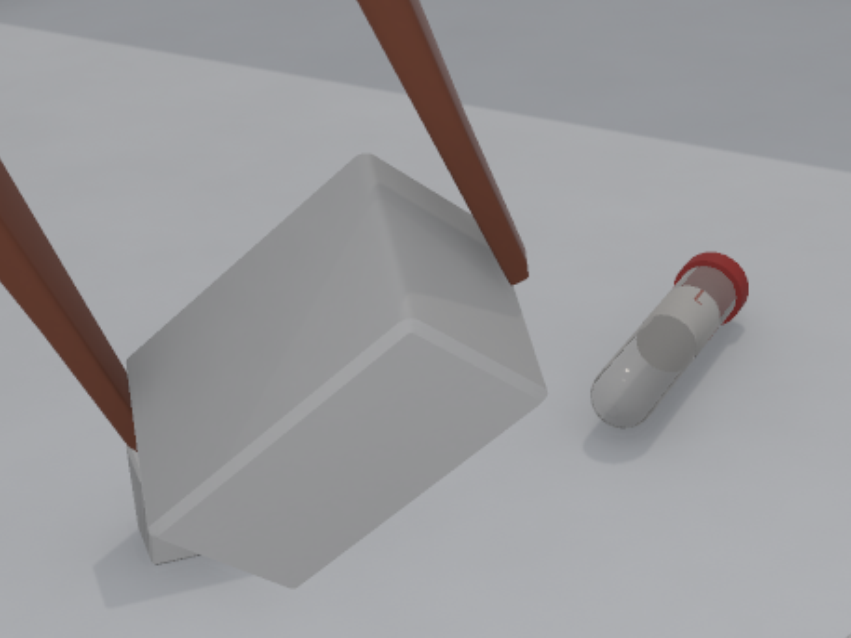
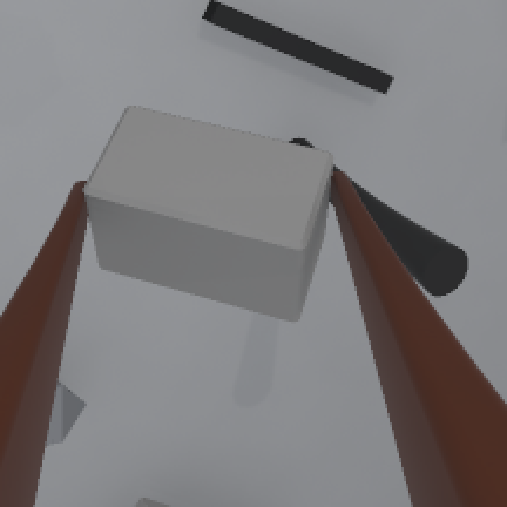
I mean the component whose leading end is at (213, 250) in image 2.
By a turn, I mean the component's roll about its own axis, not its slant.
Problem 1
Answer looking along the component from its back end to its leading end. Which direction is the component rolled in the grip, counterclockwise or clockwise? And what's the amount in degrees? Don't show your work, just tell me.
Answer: clockwise, 20°
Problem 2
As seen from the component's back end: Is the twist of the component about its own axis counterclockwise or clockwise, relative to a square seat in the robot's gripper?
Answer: clockwise
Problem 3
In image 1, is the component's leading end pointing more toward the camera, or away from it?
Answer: toward
